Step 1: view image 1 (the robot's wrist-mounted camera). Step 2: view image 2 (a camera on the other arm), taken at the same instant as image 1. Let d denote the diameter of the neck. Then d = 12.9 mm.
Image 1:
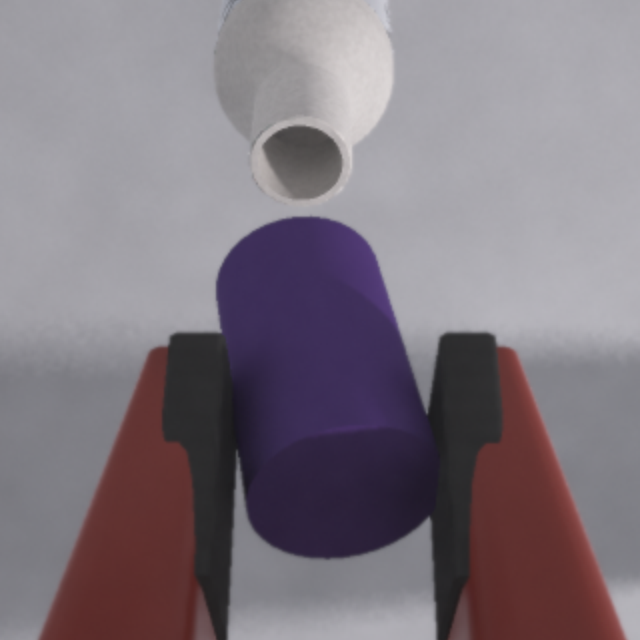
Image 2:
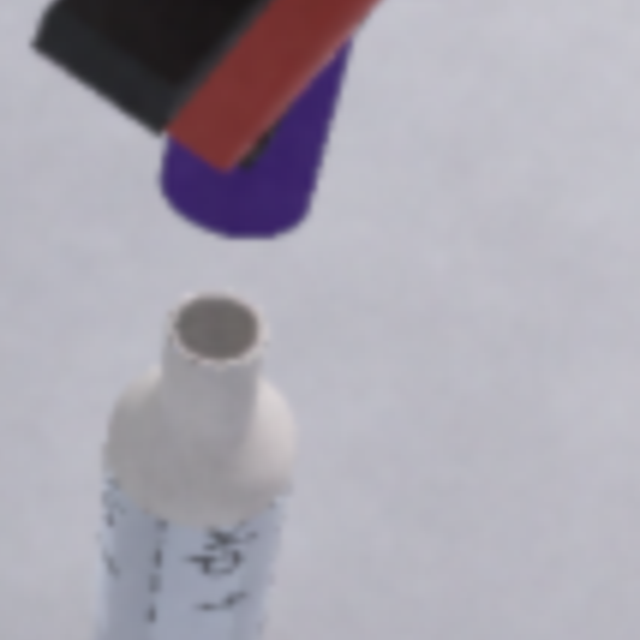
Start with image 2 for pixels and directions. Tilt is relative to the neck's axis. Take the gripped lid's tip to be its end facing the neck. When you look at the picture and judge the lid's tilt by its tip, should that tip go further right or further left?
The tip should go further right.
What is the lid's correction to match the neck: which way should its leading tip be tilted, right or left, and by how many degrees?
Right, 4.2 degrees
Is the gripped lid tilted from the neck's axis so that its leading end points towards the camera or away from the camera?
towards
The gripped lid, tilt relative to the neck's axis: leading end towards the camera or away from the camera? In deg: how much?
8.2° towards
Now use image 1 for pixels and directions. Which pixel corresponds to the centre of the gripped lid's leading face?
[297, 284]
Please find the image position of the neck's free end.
[300, 163]
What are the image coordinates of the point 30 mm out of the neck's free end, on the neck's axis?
[295, 318]
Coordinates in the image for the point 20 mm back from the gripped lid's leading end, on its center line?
[327, 414]
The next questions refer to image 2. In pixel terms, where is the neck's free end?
[217, 327]
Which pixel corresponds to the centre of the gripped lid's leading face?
[235, 191]
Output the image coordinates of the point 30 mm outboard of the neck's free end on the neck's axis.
[239, 157]
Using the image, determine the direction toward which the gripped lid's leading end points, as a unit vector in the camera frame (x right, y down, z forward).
[-0.19, 0.67, 0.72]
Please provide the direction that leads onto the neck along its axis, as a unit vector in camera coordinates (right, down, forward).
[-0.11, 0.57, 0.81]
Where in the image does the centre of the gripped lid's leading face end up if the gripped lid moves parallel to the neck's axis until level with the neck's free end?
[217, 326]
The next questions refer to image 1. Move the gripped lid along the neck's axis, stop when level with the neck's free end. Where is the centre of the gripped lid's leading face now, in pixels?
[301, 163]
